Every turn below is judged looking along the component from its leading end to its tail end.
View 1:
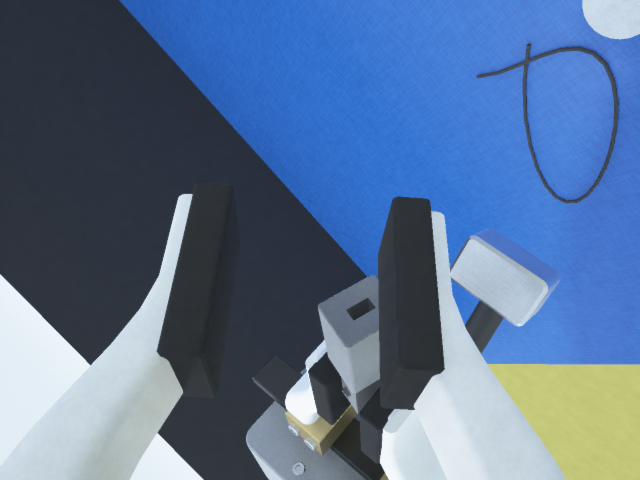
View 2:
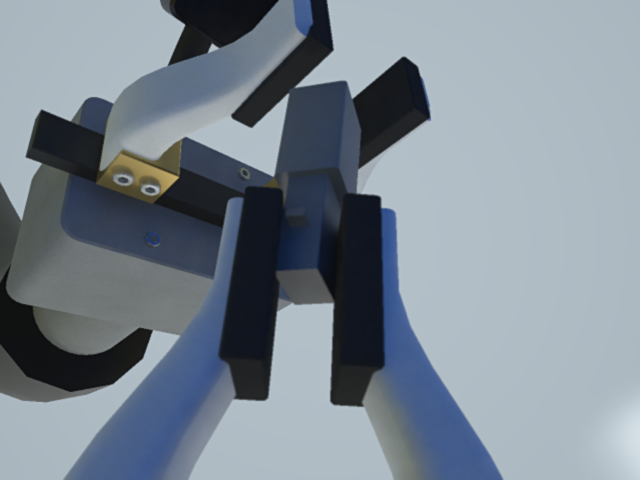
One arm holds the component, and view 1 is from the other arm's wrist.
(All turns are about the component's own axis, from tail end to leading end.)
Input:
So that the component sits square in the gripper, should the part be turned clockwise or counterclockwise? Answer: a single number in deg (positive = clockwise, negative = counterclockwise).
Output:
-18.4
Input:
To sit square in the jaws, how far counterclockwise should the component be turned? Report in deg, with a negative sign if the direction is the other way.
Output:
18.4
